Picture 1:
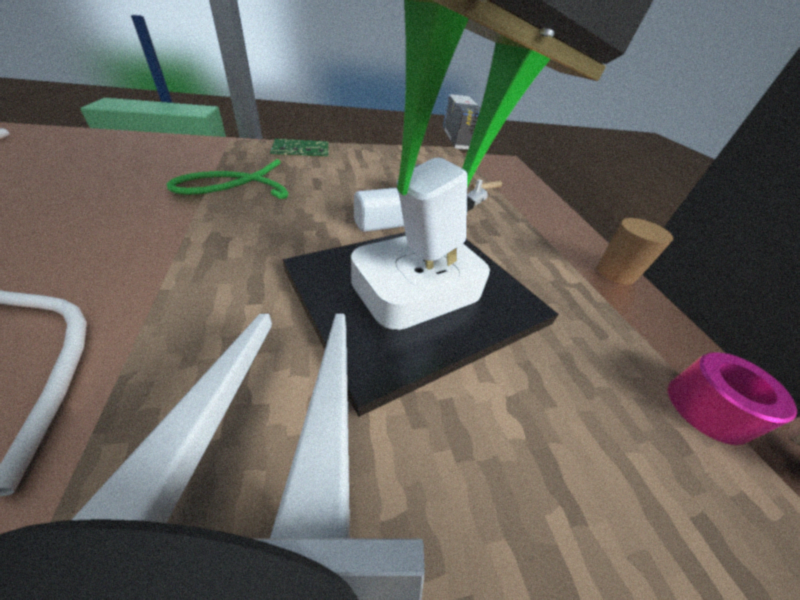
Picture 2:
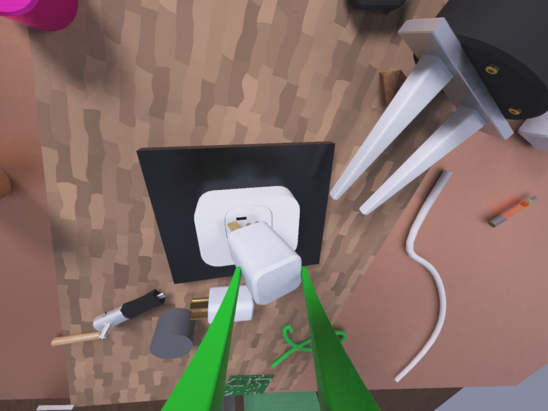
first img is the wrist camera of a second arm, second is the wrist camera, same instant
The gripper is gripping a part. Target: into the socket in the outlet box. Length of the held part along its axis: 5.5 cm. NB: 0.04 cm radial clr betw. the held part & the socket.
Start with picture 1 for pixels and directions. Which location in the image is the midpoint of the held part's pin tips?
(437, 262)
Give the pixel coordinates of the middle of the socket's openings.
(427, 267)
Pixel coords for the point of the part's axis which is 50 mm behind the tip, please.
(431, 184)
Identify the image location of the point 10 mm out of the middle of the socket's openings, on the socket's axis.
(430, 253)
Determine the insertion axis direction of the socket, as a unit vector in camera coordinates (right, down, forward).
[-0.10, 0.73, 0.68]
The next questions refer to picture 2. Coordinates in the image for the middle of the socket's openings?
(249, 225)
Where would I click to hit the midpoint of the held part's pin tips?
(240, 228)
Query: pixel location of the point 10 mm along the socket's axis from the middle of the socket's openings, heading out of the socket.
(250, 233)
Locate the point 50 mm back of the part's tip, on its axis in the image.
(275, 276)
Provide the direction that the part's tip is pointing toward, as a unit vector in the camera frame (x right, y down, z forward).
[-0.47, -0.39, 0.79]
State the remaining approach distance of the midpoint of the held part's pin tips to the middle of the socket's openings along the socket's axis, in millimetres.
2.4 mm
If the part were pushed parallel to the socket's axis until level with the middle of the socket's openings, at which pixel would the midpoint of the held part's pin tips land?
(240, 226)
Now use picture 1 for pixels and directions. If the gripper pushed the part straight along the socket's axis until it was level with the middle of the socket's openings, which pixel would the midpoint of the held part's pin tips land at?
(437, 265)
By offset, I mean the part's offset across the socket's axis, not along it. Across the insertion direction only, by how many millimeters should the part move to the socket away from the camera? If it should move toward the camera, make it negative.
-4.0 mm
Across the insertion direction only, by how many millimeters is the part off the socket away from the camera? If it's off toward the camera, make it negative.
+4.0 mm
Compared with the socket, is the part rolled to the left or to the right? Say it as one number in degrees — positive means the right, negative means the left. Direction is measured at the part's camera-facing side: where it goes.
5
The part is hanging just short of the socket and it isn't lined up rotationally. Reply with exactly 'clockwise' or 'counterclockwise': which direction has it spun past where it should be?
counterclockwise
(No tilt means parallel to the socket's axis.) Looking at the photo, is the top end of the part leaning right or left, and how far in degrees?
Left, 12°
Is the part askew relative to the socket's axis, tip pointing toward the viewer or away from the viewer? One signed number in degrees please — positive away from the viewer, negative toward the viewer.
12
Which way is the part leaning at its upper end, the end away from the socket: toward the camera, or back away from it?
Toward the camera
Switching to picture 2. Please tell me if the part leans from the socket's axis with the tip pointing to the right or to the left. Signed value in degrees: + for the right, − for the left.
-17
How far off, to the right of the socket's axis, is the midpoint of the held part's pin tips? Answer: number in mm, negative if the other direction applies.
-6.4
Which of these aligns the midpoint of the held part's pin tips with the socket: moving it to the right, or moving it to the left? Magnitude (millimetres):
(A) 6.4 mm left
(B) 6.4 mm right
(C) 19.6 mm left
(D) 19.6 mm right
B
